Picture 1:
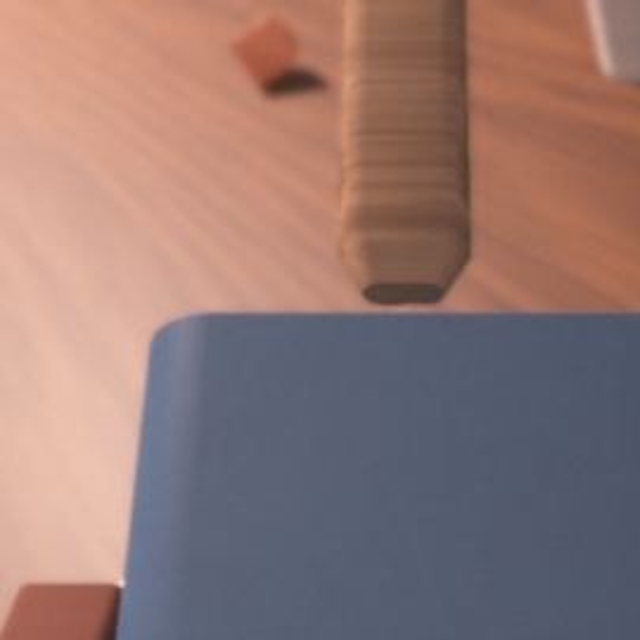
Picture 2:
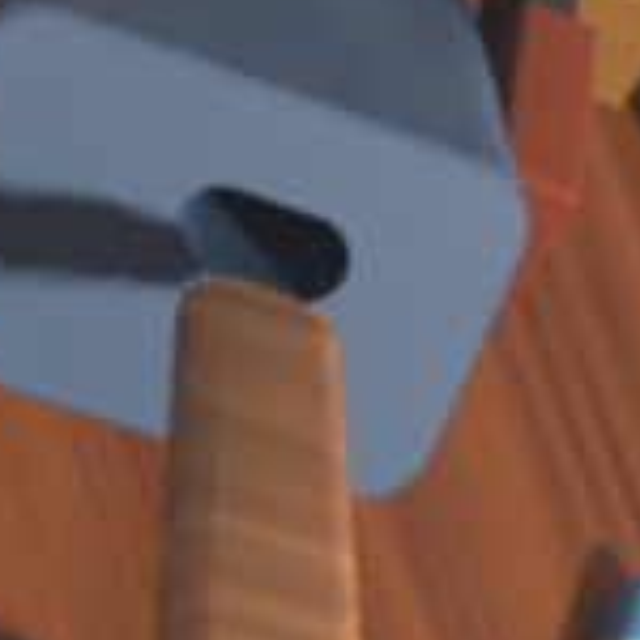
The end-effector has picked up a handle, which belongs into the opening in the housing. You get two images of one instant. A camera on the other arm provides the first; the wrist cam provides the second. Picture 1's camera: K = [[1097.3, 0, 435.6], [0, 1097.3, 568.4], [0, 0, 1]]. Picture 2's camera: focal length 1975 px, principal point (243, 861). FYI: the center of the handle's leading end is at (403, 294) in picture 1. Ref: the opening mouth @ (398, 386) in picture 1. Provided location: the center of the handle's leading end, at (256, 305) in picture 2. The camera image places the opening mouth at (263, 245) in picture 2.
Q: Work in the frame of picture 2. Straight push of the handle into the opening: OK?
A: Yes. It's lined up and straight, so push it straight in.
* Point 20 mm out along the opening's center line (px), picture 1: (401, 185)
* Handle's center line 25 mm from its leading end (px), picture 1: (405, 65)
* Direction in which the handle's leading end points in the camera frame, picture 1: [0.01, 0.93, -0.36]
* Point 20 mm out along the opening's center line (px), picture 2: (263, 368)
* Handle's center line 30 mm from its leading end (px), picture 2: (257, 525)
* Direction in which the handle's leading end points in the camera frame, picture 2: [0.00, -0.65, 0.76]
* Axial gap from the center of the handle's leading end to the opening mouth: 9.2 mm
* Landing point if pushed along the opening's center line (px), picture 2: (256, 252)
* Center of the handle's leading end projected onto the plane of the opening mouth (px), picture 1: (402, 391)

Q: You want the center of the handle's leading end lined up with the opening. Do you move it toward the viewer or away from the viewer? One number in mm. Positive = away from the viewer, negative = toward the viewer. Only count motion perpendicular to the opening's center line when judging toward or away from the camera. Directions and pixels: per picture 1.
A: -0.6

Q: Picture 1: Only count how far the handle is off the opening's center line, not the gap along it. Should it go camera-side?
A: Yes.

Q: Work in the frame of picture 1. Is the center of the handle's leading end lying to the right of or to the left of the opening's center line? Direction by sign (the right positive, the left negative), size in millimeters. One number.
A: 0.3

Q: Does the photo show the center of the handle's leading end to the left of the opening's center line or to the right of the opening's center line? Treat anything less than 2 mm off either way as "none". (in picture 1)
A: none
